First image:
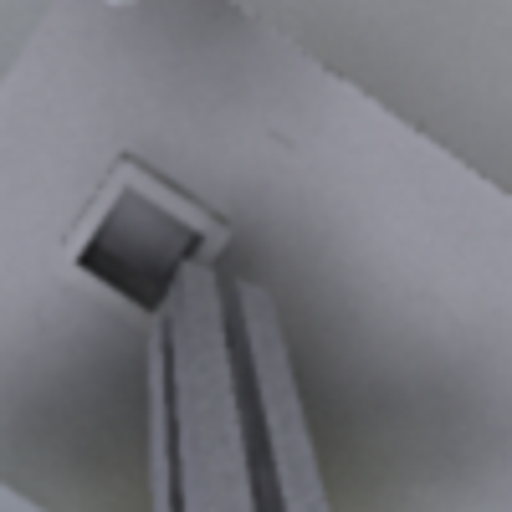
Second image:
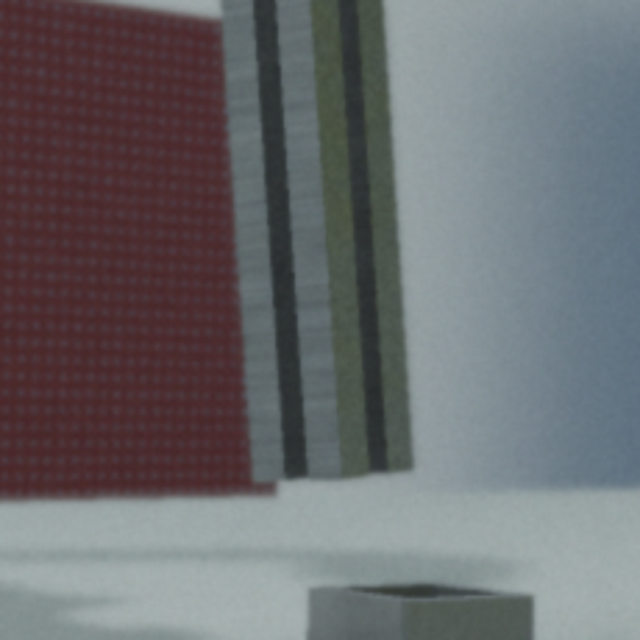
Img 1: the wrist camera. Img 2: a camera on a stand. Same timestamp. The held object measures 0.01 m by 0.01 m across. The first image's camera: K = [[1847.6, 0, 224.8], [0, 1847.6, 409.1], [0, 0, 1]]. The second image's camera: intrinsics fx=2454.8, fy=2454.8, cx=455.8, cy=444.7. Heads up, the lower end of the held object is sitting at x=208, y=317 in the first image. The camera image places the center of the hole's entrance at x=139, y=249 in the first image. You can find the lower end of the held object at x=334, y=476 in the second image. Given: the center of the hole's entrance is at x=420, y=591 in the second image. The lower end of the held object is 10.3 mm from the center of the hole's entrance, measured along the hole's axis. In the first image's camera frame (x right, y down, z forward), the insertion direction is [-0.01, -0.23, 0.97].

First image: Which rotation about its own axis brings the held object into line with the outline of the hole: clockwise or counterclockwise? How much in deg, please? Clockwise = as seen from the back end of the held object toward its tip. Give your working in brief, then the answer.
Across its tip, its midline runs from x=164, y=301 to x=251, y=332
Matched to the hole, that would run from x=169, y=292 to x=246, y=342
So it's rolled about 14° counterclockwise
=> Clockwise, 14°
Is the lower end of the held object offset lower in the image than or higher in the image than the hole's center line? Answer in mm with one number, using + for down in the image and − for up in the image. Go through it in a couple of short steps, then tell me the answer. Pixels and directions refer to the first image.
Tip at x=208, y=317, hole at x=139, y=249
Gap along the axis ≈ 10.3 mm
Pushed straight in, it lands at x=208, y=300
Its miss has a component of 50.9 px down in the image
Scale that way ≈ 8.79 px/mm
Offset = 50.9 / 8.79 = 5.8 mm
=> 5.8
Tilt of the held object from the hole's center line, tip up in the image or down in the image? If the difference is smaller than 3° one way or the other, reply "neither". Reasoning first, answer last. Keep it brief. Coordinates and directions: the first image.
Tip at x=208, y=317
50 mm back along its center line: x=231, y=476
If it were straight, that would be at x=206, y=428
The difference has a component of 48.9 px down in the image
At about 11.87 px/mm, that's 48.9 / 11.87 = 4.1 mm
Its back end leans asin(4.1 / 50) = 5° that way, so its tip points up in the image
=> Up
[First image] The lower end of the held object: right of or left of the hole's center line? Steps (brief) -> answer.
Tip at x=208, y=317, hole at x=139, y=249
Gap along the axis ≈ 10.3 mm
Pushed straight in, it lands at x=208, y=300
Its miss has a component of 68.5 px right
Scale that way ≈ 8.88 px/mm
Offset = 68.5 / 8.88 = 7.7 mm
=> Right
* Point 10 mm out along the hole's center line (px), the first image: x=136, y=263
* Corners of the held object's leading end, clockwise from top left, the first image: x=181, y=259, x=268, y=290, x=235, y=374, x=148, y=343
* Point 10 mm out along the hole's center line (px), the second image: x=423, y=479
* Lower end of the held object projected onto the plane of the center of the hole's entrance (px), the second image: x=331, y=594
